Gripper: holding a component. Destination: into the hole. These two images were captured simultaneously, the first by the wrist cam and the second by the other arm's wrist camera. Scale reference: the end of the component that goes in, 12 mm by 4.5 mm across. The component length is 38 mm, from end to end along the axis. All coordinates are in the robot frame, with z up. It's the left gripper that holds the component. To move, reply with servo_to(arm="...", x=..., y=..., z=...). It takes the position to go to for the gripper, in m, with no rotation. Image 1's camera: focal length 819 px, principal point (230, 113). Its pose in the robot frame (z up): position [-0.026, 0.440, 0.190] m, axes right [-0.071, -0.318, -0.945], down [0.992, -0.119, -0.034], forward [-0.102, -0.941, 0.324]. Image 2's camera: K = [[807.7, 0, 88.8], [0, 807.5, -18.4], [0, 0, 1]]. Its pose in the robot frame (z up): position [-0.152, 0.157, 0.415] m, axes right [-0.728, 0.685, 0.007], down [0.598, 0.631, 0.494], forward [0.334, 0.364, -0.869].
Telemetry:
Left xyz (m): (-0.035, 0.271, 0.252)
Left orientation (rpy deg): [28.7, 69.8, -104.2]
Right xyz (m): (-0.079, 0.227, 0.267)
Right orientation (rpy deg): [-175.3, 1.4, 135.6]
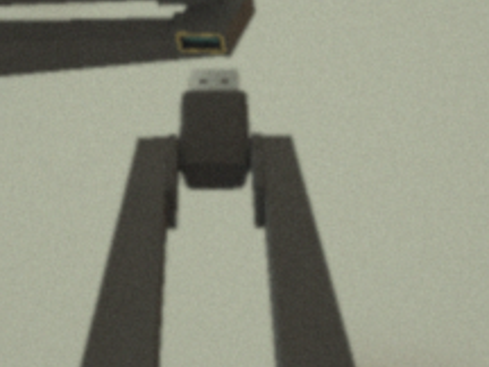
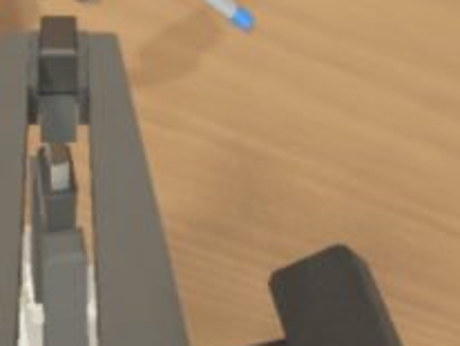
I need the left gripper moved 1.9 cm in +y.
servo_to(arm="left", x=-0.035, y=0.290, z=0.252)
